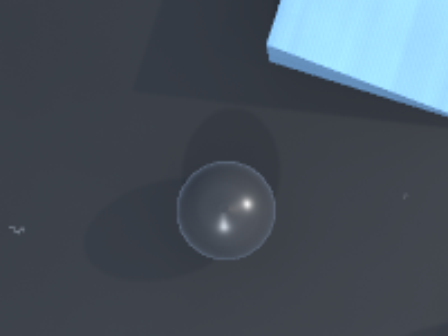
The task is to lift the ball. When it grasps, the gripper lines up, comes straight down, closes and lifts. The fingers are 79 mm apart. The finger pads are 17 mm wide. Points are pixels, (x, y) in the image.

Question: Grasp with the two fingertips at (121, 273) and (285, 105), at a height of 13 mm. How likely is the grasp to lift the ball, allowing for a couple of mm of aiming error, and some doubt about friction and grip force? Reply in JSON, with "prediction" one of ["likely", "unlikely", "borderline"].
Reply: {"prediction": "likely"}
